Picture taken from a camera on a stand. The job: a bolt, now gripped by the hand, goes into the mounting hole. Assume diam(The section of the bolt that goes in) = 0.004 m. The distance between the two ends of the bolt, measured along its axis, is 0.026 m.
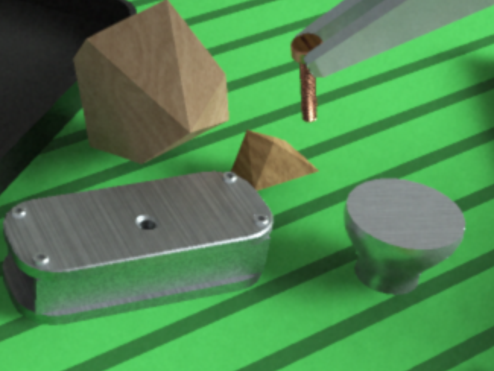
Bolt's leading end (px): (309, 117)
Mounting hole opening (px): (147, 222)
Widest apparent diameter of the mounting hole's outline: 17 px
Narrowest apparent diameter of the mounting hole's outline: 11 px
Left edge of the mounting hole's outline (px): (138, 221)
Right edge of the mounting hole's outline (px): (156, 224)
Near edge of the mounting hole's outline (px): (146, 227)
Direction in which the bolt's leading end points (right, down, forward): [0.22, 0.59, 0.78]
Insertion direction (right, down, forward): [-0.03, 0.76, 0.65]
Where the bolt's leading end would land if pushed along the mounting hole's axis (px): (287, 214)

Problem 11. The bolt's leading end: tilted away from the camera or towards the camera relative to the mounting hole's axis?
Away

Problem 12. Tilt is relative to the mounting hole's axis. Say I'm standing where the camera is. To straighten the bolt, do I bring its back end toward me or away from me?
Away

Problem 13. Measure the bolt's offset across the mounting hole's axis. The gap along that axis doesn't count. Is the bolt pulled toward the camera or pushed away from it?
pushed

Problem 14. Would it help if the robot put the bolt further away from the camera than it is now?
No
